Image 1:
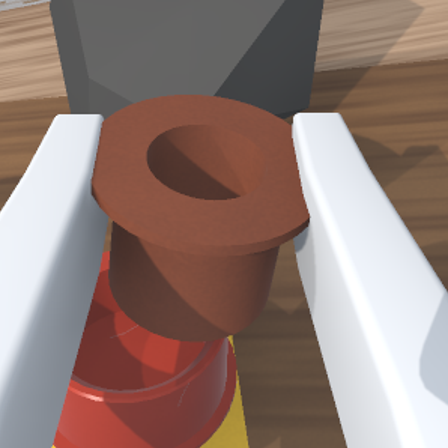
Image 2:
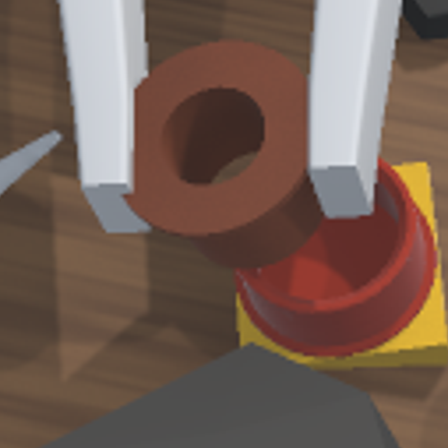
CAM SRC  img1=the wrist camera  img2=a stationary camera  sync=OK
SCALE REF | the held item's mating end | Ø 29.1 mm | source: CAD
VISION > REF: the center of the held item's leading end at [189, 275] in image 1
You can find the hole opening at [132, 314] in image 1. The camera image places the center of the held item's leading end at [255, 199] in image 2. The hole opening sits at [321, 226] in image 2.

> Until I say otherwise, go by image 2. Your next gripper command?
Swing the held item's back end 7° right, pivoting on its leading end. Move the held item 10.1 mm right and 4.4 mm towards the camera. Then slide it straight in.
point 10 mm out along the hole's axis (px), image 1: [129, 276]
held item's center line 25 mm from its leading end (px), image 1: [206, 164]
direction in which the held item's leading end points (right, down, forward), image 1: [-0.13, 0.87, 0.47]
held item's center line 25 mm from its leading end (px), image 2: [214, 138]
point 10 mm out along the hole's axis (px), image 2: [313, 202]
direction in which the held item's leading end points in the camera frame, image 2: [0.33, 0.41, 0.85]
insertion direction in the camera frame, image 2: [0.22, 0.43, 0.88]
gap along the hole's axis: 11.1 mm
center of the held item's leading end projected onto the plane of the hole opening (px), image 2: [265, 225]
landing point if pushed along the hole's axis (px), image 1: [190, 318]
